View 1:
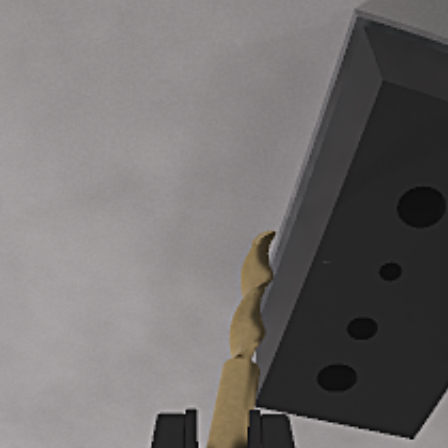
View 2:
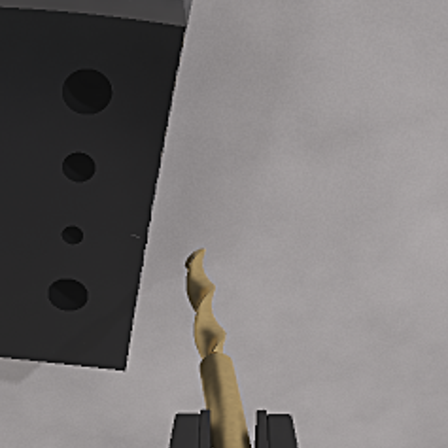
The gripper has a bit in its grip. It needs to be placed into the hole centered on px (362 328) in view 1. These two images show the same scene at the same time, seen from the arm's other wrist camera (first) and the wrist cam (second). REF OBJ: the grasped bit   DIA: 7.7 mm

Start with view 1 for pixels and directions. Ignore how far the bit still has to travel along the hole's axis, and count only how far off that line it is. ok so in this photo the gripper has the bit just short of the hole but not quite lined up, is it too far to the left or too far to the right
too far to the left
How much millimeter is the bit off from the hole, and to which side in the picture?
24.3 mm to the left
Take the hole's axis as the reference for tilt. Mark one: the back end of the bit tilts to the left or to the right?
left
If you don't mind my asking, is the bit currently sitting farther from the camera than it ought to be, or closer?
closer
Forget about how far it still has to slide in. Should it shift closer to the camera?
No
